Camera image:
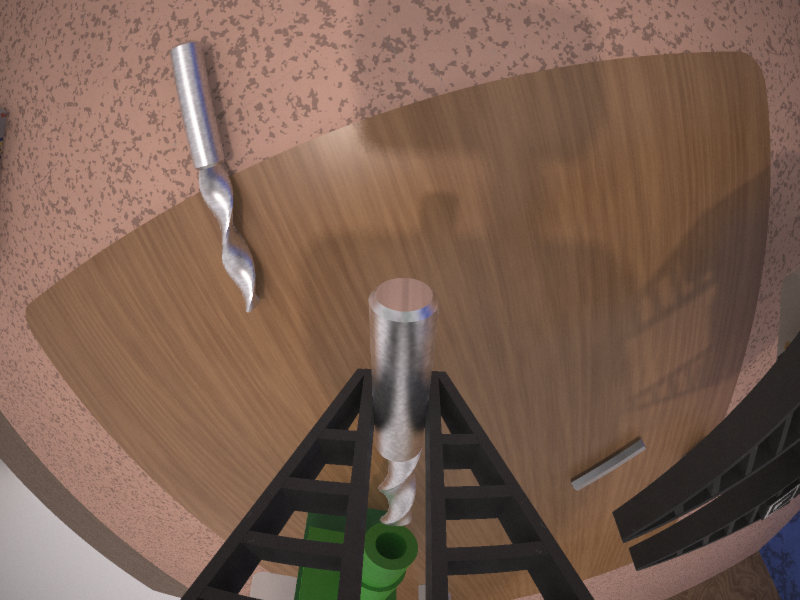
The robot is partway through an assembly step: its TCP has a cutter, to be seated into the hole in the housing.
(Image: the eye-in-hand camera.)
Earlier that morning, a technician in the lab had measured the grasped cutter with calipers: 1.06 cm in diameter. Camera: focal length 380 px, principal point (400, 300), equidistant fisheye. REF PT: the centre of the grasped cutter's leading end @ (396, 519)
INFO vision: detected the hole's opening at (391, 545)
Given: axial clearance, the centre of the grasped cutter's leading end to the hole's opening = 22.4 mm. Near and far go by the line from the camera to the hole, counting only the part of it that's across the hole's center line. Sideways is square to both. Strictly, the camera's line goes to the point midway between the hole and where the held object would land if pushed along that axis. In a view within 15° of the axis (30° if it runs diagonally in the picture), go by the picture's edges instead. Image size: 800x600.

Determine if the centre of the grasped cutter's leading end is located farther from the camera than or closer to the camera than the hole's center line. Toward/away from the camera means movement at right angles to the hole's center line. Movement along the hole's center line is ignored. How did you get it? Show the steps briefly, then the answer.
Leading end at (396, 519), hole at (391, 545)
Gap along the axis ≈ 22.4 mm
Pushed straight in, it lands at (381, 544)
Its miss has a component of 4.4 px closer to the camera
Scale that way ≈ 2.24 px/mm
Offset = 4.4 / 2.24 = 2.0 mm
Answer: closer
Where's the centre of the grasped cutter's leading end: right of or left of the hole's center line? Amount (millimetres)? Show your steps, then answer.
Leading end at (396, 519), hole at (391, 545)
Gap along the axis ≈ 22.4 mm
Pushed straight in, it lands at (381, 544)
Its miss has a component of 8.8 px left
Scale that way ≈ 2.61 px/mm
Offset = 8.8 / 2.61 = 3.4 mm
Answer: 3.4 mm left
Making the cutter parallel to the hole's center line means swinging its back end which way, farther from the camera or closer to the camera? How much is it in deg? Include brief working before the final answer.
Leading end at (396, 519)
50 mm back along its center line: (398, 446)
If it were straight, that would be at (447, 426)
The difference has a component of 34.7 px closer to the camera
At about 3.03 px/mm, that's 34.7 / 3.03 = 11.5 mm
Its back end leans asin(11.5 / 50) = 13° that way, so its leading end points farther from the camera
Answer: 13° farther
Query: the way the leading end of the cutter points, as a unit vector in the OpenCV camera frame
[-0.02, 0.80, 0.60]
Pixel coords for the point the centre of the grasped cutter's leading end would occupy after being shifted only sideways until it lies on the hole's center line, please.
(407, 520)
